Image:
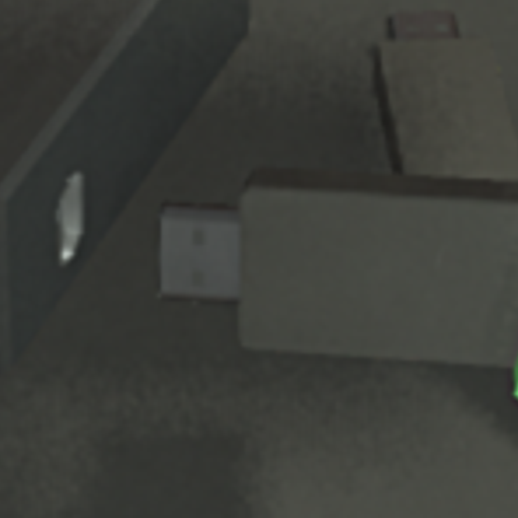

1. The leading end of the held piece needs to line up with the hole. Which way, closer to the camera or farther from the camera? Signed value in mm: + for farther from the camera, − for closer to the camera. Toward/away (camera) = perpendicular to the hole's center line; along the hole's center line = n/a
-1.2
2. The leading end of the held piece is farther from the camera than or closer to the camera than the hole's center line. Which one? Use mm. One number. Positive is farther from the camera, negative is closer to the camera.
1.2
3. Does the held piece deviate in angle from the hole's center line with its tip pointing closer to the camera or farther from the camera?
closer
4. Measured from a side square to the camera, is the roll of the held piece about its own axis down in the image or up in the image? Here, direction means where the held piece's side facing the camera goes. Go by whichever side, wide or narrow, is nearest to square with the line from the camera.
down
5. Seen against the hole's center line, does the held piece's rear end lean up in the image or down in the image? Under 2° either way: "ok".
up
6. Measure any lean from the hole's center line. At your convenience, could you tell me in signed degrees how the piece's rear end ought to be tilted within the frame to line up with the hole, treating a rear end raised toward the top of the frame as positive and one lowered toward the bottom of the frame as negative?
-17.8°
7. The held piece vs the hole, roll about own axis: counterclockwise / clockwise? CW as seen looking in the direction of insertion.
clockwise
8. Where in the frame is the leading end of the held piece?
x=161, y=250
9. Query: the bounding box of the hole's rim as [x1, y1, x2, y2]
[61, 179, 78, 258]
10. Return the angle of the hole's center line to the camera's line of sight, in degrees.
71.3
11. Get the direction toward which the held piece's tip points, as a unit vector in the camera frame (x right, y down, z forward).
[-0.98, -0.04, 0.17]
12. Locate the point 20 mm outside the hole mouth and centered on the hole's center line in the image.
x=289, y=307
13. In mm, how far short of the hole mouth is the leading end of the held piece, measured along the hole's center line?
8.0 mm
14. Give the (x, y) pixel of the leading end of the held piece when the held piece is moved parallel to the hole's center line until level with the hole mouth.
x=76, y=216
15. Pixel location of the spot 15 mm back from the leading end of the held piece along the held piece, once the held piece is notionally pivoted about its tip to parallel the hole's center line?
x=327, y=317
